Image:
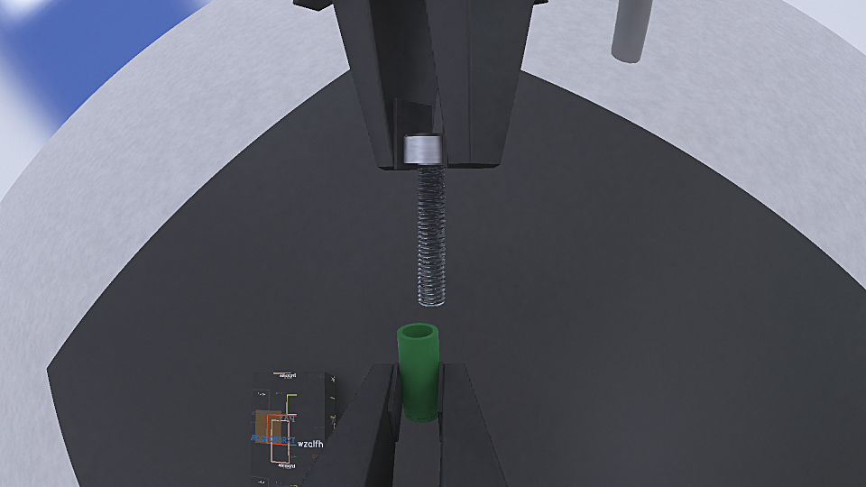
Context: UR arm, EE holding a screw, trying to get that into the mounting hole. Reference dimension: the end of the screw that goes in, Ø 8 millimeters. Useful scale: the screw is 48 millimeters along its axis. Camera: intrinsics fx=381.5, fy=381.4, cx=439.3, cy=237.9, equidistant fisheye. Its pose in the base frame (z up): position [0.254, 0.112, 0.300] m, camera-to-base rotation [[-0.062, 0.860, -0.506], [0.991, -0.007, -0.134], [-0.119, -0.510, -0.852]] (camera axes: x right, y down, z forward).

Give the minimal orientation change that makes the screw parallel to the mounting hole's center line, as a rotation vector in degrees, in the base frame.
[1, -1, 2]

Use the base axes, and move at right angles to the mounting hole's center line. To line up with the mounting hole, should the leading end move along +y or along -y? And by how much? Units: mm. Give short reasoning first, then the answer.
Move right ≈ -4.6 mm, along [-0.12, 0.98, -0.14]
Move farther from the camera ≈ 2.5 mm, along [-0.65, -0.19, -0.74]
y: -4.6 × 0.98 + 2.5 × -0.19 = -5.0 mm
=> -y, 5.0 mm

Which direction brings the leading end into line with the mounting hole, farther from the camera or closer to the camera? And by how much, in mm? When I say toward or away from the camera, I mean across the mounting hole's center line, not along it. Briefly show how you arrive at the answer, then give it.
Leading end at [431, 302], mounting hole at [417, 331]
Gap along the axis ≈ 10.2 mm
Pushed straight in, it lands at [432, 333]
Its miss has a component of 3.4 px closer to the camera
Scale that way ≈ 1.36 px/mm
Offset = 3.4 / 1.36 = 2.5 mm
=> farther, 2.5 mm

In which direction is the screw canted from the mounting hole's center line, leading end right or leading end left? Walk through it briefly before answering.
Leading end at [431, 302]
30 mm back along its center line: [431, 199]
If it were straight, that would be at [427, 199]
The difference has a component of 3.7 px right
At about 3.63 px/mm, that's 3.7 / 3.63 = 1.0 mm
Its tail end leans asin(1.0 / 30) = 2° that way, so its leading end points left
=> left

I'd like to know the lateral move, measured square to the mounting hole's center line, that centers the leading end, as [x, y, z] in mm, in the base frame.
[-1.1, -5.0, -1.2]

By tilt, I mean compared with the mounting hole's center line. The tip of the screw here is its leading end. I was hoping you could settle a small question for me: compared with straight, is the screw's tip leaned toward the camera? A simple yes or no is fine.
No

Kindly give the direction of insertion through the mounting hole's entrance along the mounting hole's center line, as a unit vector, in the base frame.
[0.75, 0.00, -0.66]

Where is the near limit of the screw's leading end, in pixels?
[432, 307]

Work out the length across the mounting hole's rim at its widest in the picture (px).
31 px

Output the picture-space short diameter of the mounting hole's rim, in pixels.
13 px

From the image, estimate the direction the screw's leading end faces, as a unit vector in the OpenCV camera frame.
[0.00, 0.98, 0.21]

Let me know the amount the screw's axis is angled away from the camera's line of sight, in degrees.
68°

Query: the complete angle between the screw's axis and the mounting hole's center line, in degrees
2°
